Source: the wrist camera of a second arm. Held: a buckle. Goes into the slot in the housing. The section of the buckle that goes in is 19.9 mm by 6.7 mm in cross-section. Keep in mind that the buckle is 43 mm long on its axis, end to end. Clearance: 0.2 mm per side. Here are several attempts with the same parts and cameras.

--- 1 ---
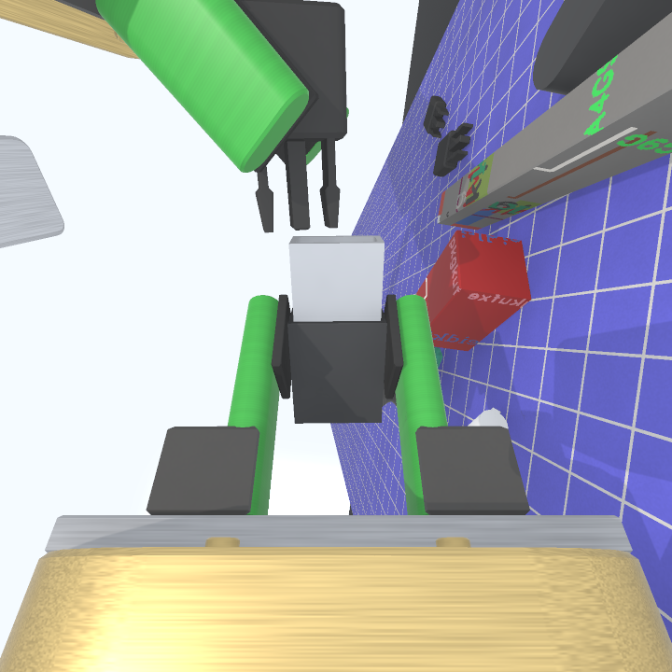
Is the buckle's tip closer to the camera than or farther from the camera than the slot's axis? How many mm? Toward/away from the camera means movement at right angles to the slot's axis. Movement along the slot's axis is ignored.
0.4 mm closer
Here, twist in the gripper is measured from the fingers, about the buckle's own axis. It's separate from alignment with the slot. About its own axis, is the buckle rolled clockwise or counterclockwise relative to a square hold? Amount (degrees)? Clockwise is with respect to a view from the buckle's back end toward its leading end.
30 degrees counterclockwise

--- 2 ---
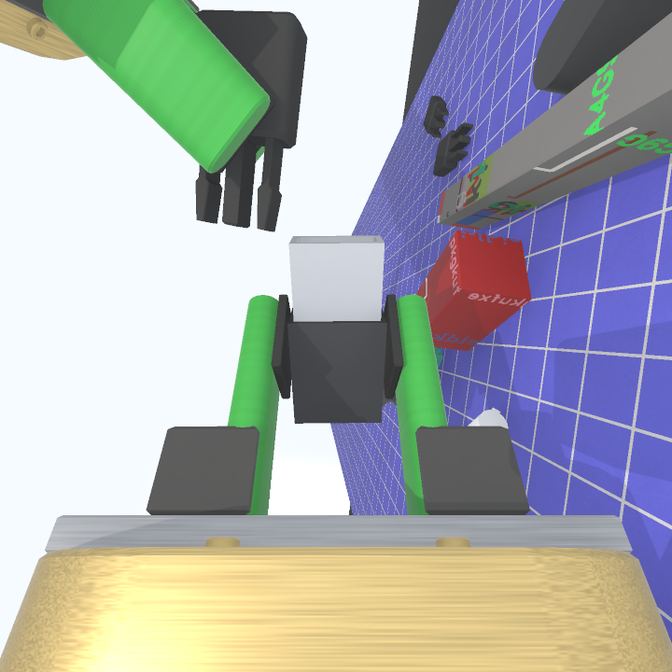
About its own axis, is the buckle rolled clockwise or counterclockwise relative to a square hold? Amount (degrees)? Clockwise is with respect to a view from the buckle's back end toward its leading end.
13 degrees clockwise

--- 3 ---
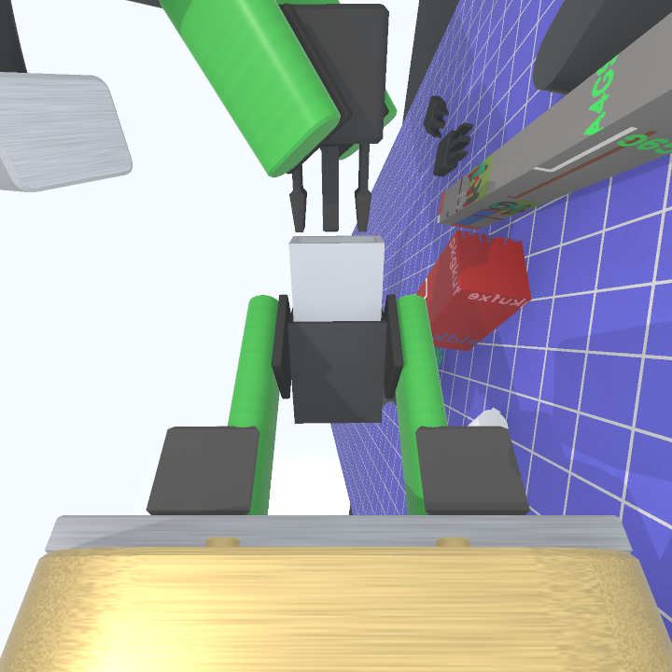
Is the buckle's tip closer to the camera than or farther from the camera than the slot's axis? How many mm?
2.2 mm farther
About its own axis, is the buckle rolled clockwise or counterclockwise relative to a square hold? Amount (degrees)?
29 degrees counterclockwise

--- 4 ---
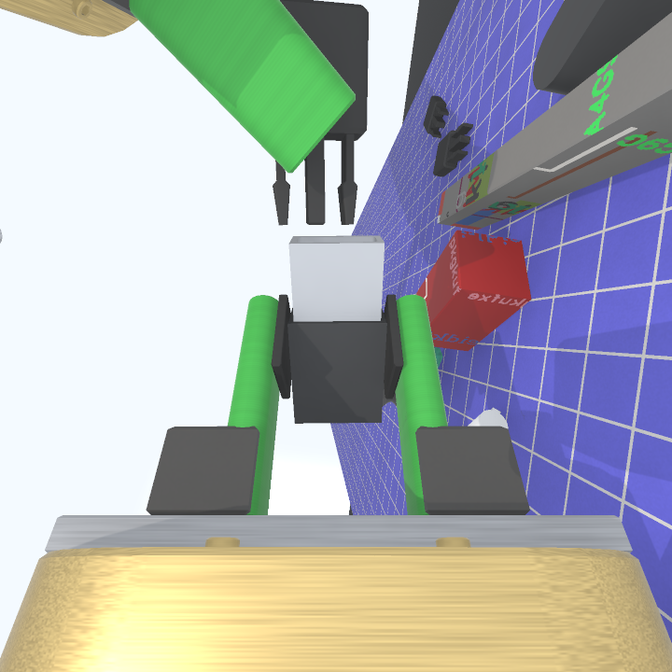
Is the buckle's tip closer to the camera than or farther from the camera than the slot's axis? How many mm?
1.5 mm closer
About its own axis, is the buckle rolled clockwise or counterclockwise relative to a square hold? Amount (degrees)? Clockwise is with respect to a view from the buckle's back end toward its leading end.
9 degrees counterclockwise

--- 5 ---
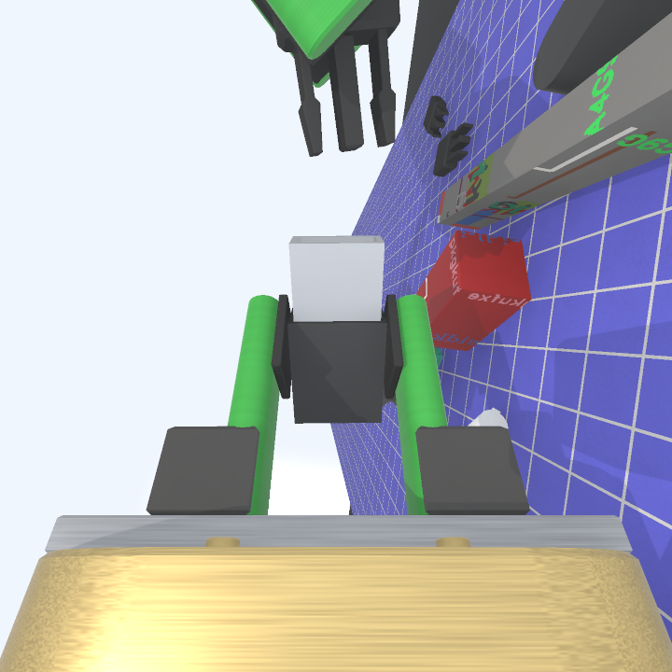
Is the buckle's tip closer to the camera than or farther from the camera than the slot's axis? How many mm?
5.3 mm closer

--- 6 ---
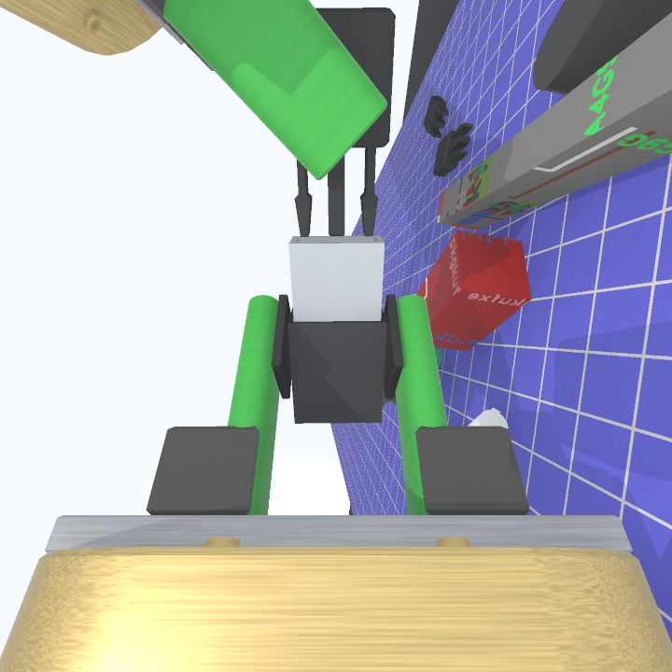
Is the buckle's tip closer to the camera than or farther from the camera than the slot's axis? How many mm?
0.0 mm
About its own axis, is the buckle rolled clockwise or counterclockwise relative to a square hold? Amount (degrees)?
4 degrees clockwise

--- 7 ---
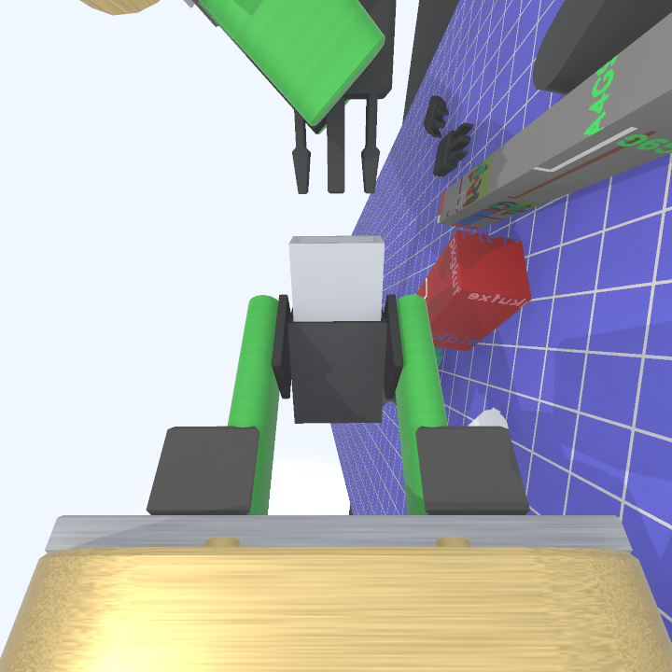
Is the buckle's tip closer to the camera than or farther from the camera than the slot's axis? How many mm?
0.0 mm
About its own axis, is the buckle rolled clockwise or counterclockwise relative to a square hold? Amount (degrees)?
0 degrees

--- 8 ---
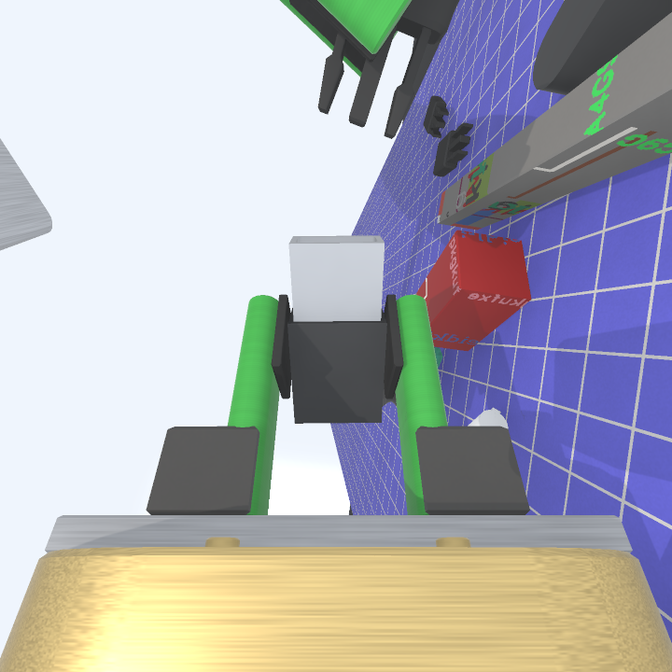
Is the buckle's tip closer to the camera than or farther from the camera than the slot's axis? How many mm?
0.9 mm farther
